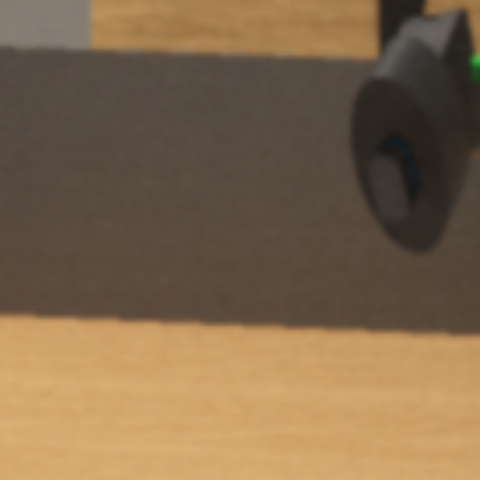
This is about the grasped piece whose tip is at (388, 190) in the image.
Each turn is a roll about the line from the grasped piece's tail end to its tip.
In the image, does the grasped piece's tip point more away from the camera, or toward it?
Toward
